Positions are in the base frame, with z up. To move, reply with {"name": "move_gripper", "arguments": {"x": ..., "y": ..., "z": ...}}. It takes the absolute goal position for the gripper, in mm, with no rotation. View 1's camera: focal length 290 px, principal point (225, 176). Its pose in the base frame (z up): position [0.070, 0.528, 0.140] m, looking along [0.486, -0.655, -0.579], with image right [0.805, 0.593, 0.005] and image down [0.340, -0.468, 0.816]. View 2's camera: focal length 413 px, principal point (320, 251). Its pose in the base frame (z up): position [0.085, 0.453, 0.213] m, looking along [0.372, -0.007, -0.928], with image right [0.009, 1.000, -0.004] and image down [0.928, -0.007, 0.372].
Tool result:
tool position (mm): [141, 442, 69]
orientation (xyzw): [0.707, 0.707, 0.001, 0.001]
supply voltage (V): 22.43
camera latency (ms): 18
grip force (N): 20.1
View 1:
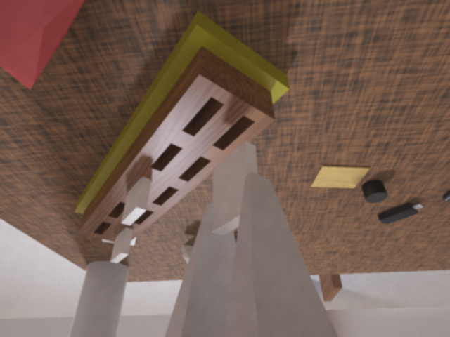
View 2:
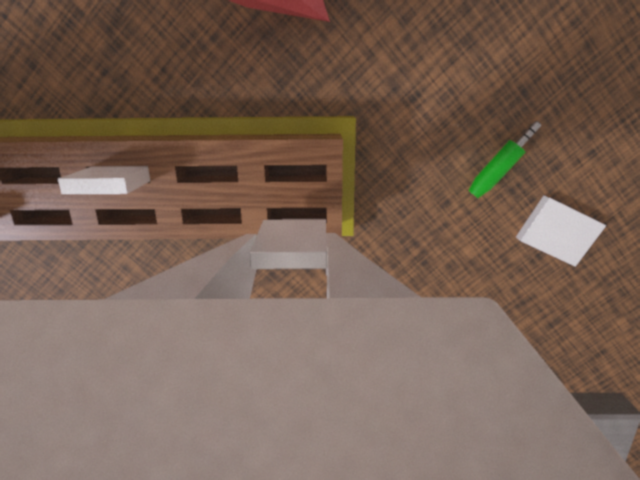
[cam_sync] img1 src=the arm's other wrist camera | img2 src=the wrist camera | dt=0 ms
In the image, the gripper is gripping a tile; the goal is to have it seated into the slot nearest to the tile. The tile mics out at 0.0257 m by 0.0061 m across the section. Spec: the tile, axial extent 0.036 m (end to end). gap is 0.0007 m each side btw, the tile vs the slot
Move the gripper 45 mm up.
{"name": "move_gripper", "arguments": {"x": 141, "y": 442, "z": 114}}

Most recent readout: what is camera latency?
18 ms
